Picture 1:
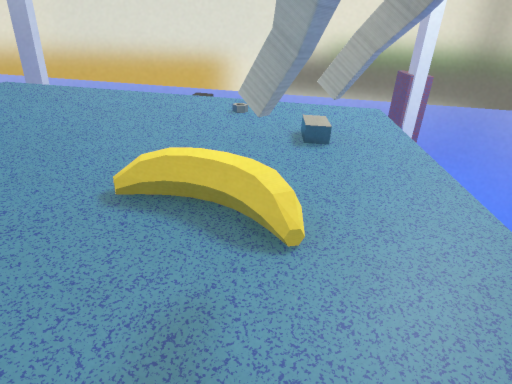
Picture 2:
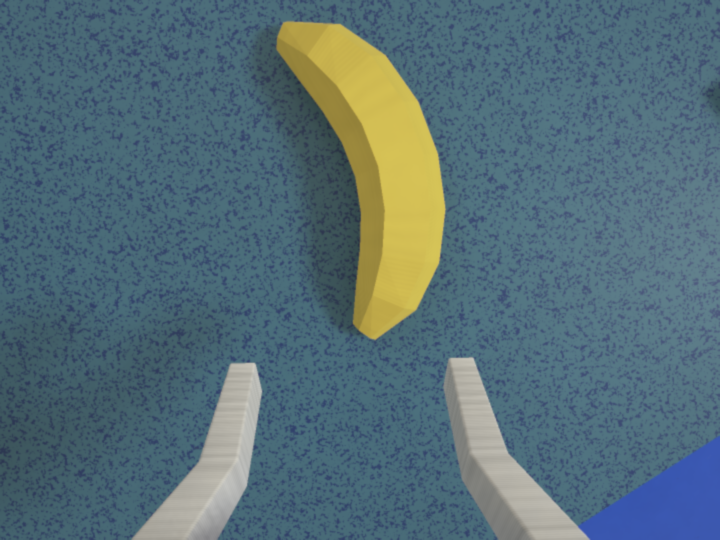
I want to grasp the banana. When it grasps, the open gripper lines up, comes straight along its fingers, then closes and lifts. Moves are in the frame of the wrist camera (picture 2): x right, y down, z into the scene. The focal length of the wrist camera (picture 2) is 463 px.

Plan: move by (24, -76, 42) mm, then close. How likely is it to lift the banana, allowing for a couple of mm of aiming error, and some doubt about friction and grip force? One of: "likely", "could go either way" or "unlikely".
could go either way

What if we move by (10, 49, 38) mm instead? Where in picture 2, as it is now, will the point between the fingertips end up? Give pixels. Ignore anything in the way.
(382, 486)

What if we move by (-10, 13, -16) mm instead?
(311, 443)
